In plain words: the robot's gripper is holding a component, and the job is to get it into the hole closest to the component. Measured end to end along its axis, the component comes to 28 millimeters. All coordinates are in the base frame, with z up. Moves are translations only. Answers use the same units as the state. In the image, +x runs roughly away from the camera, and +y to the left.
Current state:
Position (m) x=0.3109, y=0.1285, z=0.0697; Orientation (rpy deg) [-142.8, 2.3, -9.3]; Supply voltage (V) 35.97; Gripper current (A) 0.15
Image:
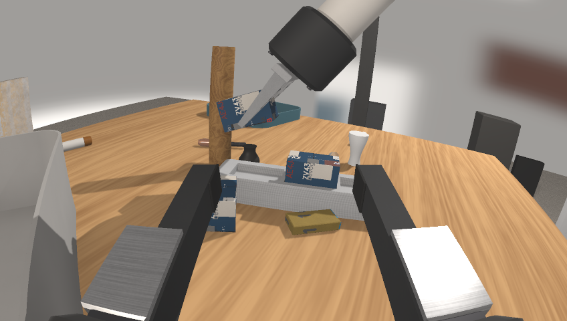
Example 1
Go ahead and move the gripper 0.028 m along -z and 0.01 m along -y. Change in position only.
x=0.0000, y=-0.0100, z=-0.0280
